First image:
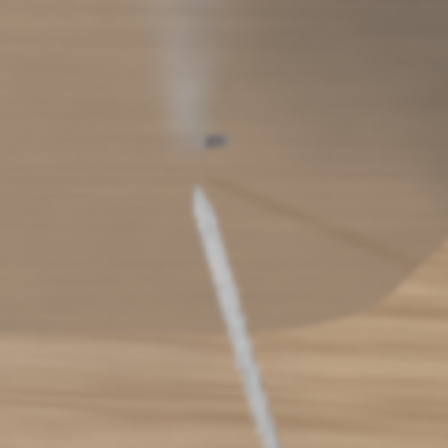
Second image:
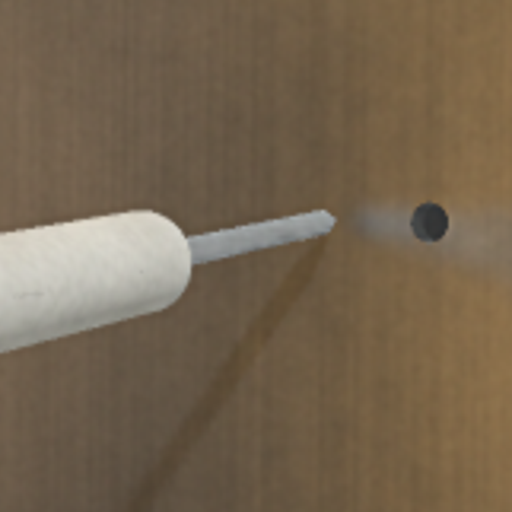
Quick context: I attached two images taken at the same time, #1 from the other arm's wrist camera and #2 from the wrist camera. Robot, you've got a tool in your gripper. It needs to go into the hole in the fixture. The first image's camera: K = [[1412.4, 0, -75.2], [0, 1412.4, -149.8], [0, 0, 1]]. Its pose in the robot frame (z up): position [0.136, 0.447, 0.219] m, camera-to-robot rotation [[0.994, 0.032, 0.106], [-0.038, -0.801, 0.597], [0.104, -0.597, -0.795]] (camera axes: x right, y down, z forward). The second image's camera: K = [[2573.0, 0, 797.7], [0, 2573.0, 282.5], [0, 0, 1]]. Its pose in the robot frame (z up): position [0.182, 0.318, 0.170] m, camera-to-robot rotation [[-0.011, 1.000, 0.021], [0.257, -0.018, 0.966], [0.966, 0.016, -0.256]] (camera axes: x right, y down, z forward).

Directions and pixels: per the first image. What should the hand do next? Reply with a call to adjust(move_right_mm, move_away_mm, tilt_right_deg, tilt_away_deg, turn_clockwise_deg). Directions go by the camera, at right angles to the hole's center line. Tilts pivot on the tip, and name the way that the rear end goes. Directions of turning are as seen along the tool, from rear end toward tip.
adjust(2.6, -7.1, -6, 5, 0)

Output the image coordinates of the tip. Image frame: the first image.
x=196, y=186

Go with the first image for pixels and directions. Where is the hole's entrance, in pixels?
x=214, y=141

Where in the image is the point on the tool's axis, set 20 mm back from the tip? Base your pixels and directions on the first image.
x=249, y=370

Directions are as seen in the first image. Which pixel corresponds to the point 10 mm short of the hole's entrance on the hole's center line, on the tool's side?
x=230, y=235

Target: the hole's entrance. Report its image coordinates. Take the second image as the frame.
x=429, y=222

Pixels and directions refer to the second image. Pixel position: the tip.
x=333, y=219

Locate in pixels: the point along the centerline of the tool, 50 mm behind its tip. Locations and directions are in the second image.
x=65, y=278

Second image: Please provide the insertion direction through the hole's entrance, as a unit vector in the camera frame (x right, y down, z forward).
[0.26, -0.02, 0.97]

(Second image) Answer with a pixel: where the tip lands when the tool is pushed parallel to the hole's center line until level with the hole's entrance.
x=342, y=220

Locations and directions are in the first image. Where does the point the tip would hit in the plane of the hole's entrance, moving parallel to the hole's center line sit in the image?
x=194, y=172

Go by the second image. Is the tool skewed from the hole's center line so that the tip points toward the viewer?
No
